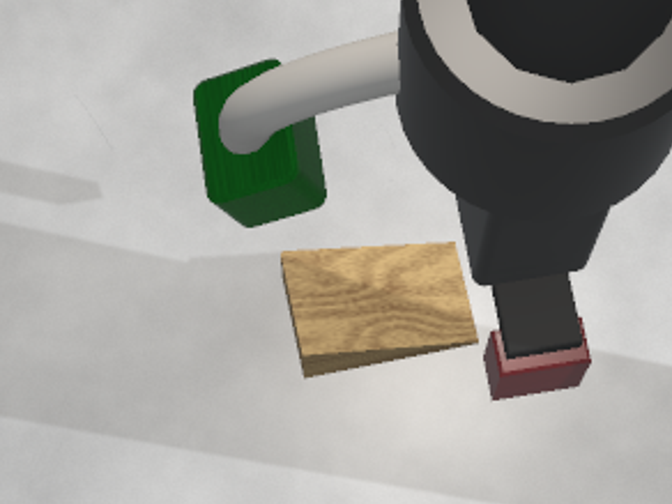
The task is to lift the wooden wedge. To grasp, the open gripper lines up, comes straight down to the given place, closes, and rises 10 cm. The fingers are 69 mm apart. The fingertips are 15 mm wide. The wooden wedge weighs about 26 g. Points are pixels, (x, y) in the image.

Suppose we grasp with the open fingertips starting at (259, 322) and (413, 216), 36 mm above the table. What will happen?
The fingers miss it, and close on air.
